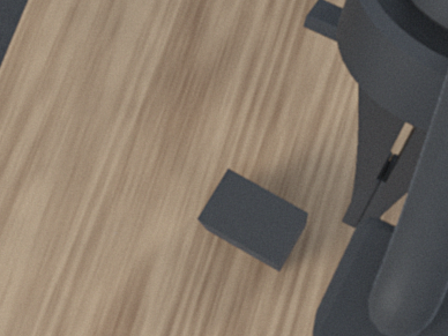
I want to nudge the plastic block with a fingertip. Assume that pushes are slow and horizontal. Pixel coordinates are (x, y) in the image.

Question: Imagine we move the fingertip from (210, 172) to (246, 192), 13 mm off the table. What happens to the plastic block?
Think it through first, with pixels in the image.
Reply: In the image, it goes mostly right.
The center of mass is at (254, 222).
The push's line passes above the center of mass.
Pushing right, above the center of mass, turns it clockwise.
Answer: It slides, and turns clockwise by about 20° (seen from above).
